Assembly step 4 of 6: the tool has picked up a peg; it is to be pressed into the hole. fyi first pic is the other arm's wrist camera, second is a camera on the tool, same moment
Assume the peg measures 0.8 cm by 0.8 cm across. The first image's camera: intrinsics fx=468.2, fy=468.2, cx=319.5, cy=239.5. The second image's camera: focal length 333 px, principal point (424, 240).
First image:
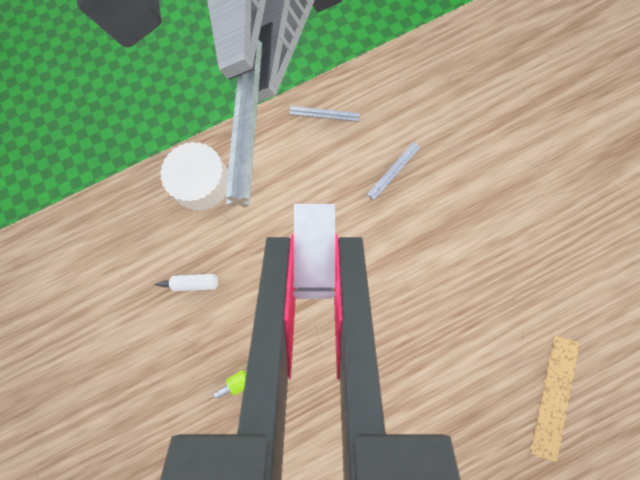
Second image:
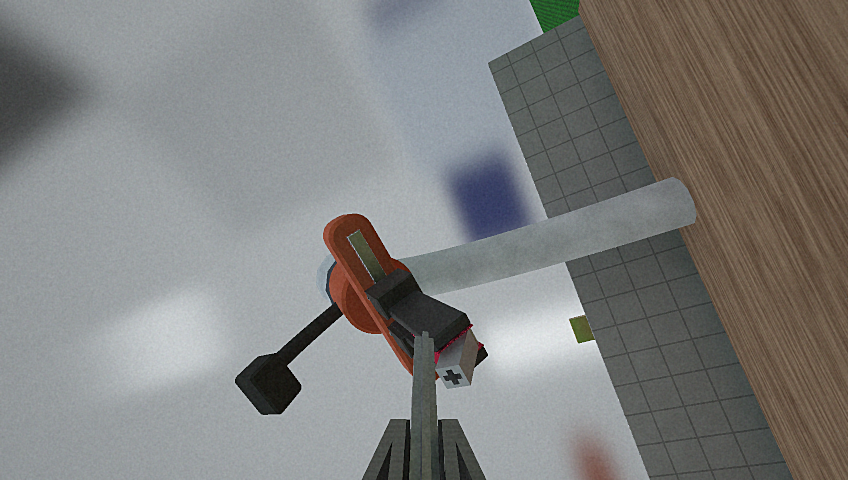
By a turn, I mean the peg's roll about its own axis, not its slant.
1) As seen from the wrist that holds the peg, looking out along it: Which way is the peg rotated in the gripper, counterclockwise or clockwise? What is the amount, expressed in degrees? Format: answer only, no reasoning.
9 degrees clockwise
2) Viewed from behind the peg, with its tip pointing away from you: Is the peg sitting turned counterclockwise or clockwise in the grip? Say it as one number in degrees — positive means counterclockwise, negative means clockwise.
-9
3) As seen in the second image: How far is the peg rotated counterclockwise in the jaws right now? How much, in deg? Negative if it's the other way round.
-9
